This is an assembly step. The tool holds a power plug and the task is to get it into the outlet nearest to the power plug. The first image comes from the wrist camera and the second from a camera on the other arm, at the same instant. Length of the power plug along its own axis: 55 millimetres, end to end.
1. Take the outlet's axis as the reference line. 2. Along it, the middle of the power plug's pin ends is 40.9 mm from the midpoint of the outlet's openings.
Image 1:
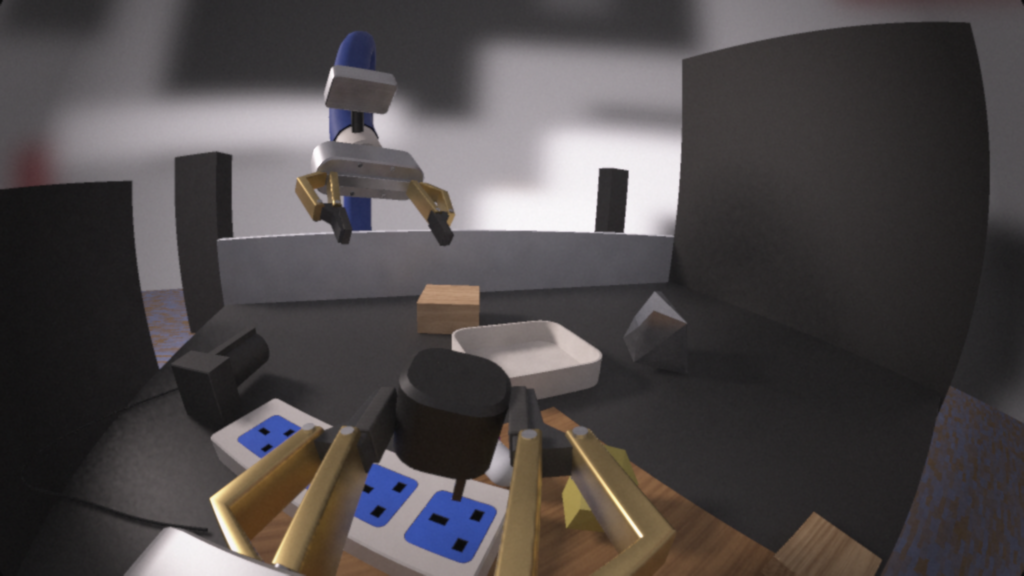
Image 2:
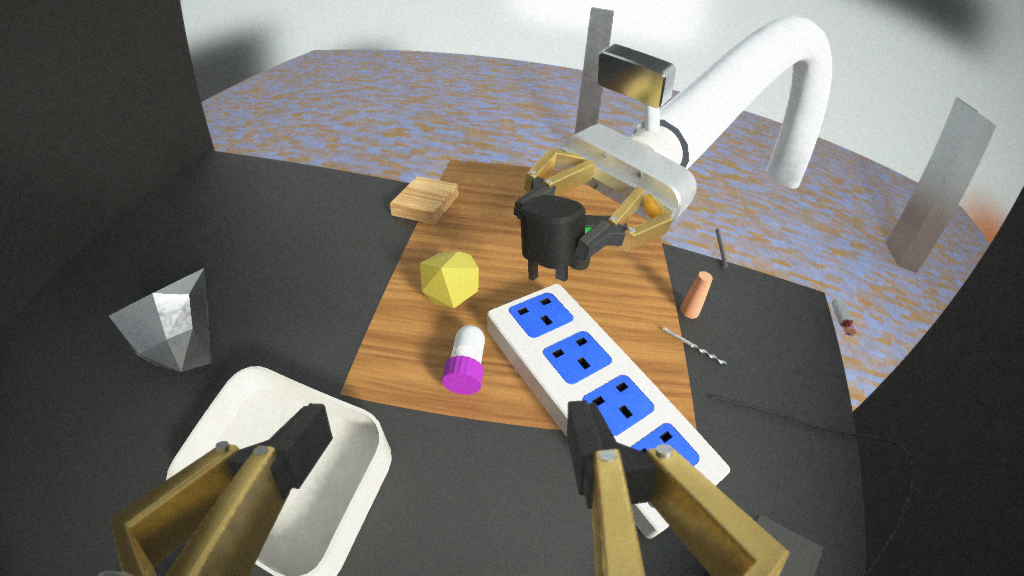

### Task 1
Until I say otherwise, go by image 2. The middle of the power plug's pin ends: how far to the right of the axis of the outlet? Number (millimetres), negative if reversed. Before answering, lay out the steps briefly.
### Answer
Tip at (553, 275), outlet at (541, 313)
Gap along the axis ≈ 40.9 mm
Pushed straight in, it lands at (546, 314)
Its miss has a component of 5.8 px to the right
Scale that way ≈ 1.26 px/mm
Offset = 5.8 / 1.26 = 4.6 mm
Final answer: 4.6
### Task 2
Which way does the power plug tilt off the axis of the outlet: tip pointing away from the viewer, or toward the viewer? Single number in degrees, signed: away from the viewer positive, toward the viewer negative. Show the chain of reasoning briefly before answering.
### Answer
If it were straight, the power plug would be seen about 48° from end-on
It's seen about 57° from end-on
Its upper end leans 57 - 48 = 9° away from the viewer, so its tip points toward the viewer
Final answer: -9
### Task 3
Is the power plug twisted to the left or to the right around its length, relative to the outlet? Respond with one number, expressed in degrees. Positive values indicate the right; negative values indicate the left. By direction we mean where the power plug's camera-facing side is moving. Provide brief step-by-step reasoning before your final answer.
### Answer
Across its tip, its midline runs from (540, 270) to (566, 281)
Matched to the outlet, that would run from (543, 269) to (562, 283)
So it's rolled about 18° to the right
Final answer: 18
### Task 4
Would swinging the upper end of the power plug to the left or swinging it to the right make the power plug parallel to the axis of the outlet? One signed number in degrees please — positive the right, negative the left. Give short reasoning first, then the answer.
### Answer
Tip at (553, 275)
50 mm back along its center line: (552, 212)
If it were straight, that would be at (561, 219)
The difference has a component of 9.8 px to the left
At about 1.52 px/mm, that's 9.8 / 1.52 = 6.4 mm
Its upper end leans asin(6.4 / 50) = 7° that way, so its tip points to the right
Final answer: 7
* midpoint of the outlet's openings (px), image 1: (451, 524)
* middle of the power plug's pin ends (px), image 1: (438, 473)
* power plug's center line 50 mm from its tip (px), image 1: (456, 385)
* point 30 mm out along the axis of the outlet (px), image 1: (449, 486)
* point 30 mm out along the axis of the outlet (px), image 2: (545, 286)
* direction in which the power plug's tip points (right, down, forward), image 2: [0.05, 0.82, 0.56]
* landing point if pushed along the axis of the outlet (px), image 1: (444, 527)
